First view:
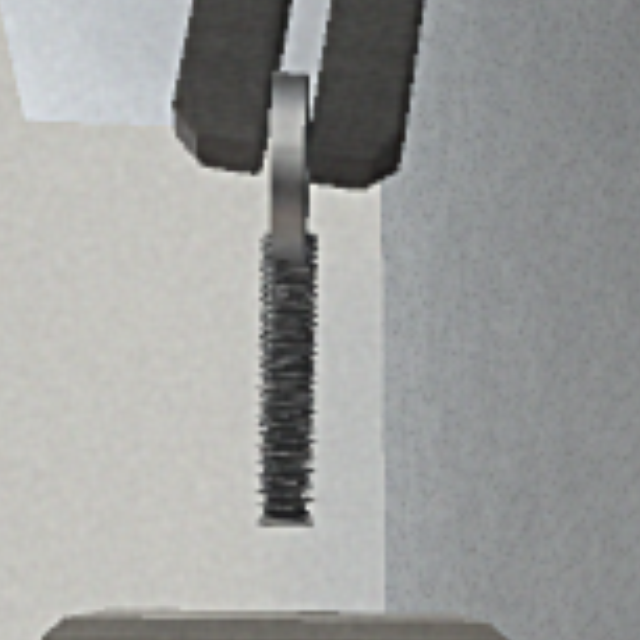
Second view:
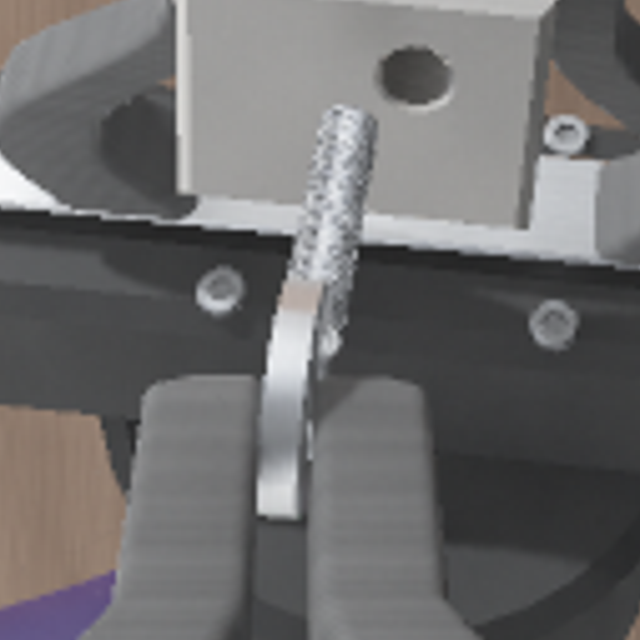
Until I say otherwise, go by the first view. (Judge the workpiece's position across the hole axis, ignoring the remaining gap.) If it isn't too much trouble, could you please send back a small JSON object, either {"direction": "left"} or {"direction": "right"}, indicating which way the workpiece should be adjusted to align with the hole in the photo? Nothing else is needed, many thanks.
{"direction": "right"}

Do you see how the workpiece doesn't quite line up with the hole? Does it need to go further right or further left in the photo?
It needs to go further right.
